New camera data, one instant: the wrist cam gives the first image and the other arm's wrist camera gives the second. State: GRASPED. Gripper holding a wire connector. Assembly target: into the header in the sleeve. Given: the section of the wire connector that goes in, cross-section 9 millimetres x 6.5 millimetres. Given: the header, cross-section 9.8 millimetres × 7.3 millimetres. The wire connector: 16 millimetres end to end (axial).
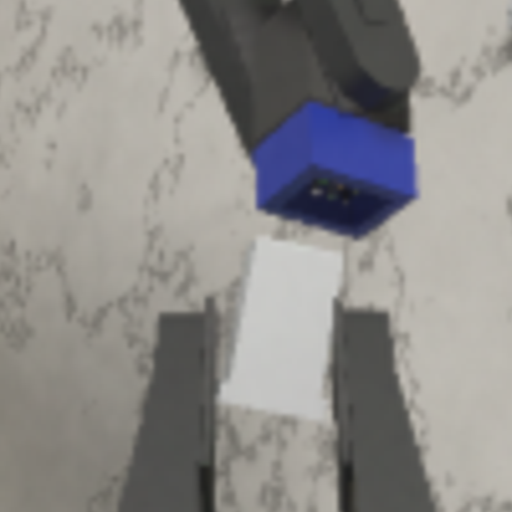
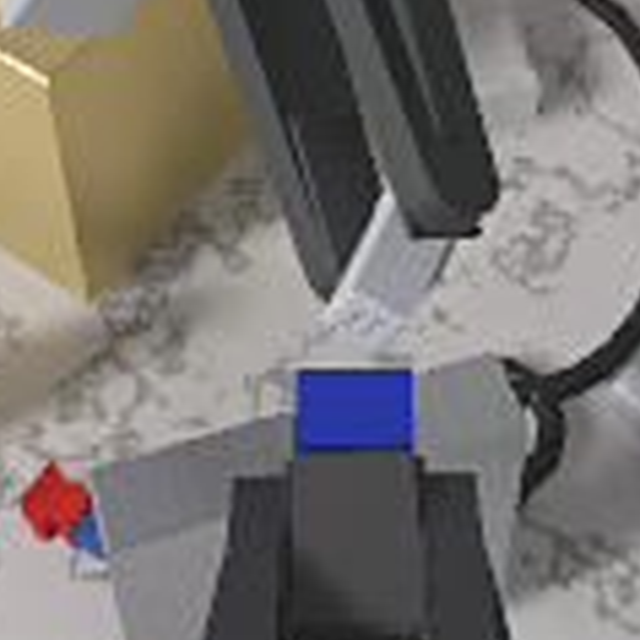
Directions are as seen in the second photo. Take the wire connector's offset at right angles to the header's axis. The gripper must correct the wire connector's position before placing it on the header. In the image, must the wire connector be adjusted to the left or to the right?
To the left
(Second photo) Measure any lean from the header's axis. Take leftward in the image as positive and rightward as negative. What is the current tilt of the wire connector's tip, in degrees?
25°
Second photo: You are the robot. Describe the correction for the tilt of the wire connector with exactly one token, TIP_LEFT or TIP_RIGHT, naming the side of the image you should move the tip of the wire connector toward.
TIP_RIGHT
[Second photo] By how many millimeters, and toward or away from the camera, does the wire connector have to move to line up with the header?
4.6 mm away from the camera.
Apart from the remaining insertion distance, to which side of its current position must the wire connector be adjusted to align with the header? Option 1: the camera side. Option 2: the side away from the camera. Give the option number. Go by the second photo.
2
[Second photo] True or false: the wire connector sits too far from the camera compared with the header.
False
